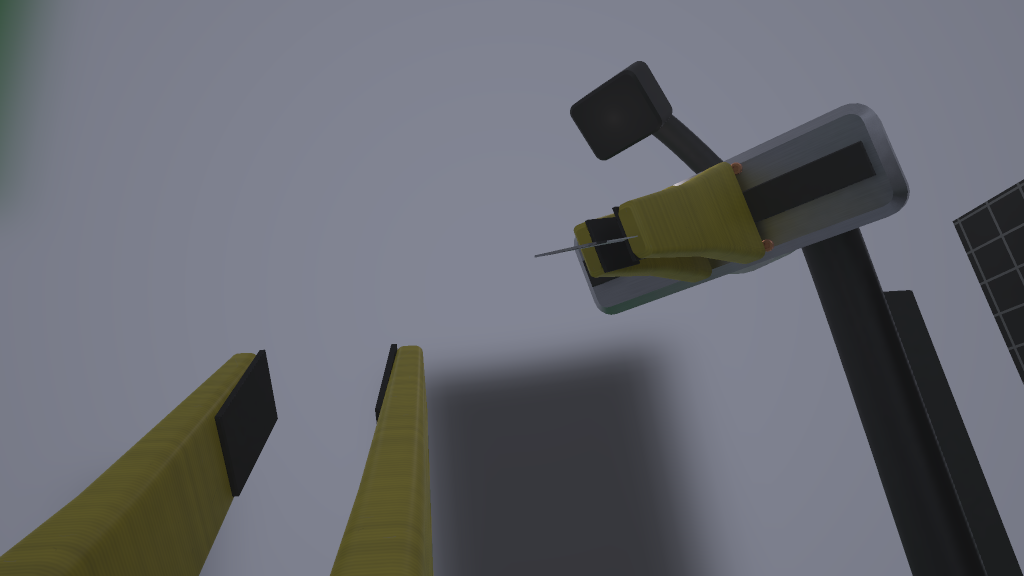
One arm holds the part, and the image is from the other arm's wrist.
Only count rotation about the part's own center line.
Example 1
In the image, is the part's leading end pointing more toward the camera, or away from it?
toward

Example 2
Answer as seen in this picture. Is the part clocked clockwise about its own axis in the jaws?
yes
